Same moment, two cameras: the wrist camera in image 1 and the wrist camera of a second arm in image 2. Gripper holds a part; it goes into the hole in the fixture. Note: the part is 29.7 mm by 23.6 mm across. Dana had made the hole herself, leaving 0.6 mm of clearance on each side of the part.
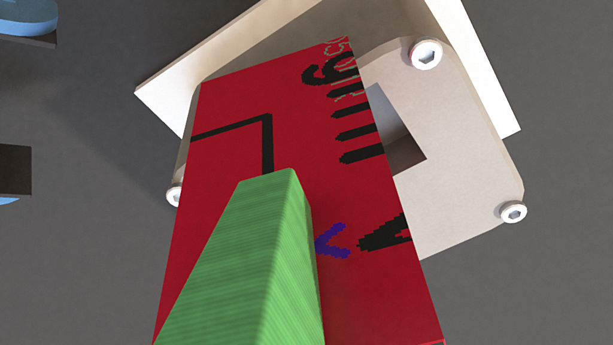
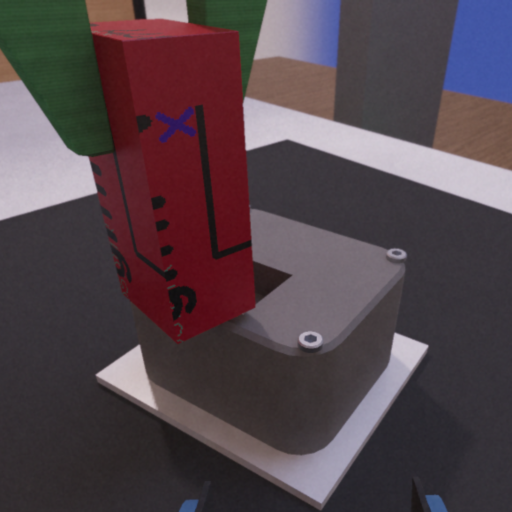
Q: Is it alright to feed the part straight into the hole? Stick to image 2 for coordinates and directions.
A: Not yet. Twist the part 16° anticlockwise, as seen from its tail end. Move the part 12 mm to the right and 14 mm further from the camera. Then guide it straight in.
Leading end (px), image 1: (292, 108)
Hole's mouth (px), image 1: (343, 155)
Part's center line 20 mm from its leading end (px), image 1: (297, 169)
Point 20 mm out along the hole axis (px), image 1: (354, 217)
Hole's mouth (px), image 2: (227, 277)
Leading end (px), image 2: (187, 300)
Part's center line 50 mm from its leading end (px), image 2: (157, 106)
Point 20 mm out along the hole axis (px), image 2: (223, 216)
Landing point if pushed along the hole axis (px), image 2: (189, 308)
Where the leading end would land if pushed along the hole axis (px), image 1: (292, 102)
